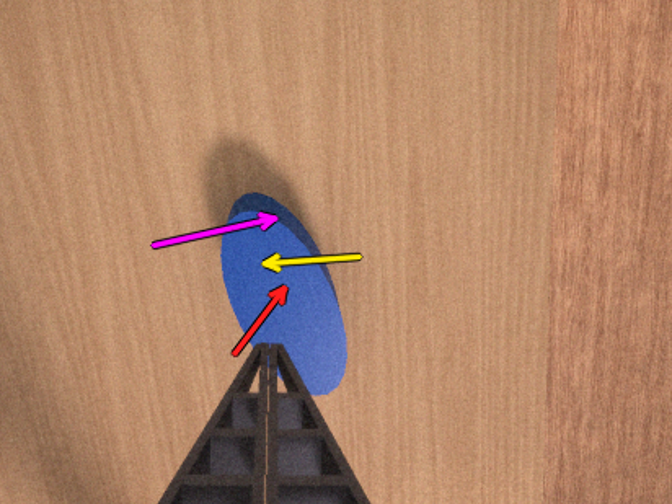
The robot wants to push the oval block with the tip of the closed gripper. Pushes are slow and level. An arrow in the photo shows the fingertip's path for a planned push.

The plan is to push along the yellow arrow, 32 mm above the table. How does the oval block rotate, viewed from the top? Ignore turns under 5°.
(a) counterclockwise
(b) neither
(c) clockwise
a
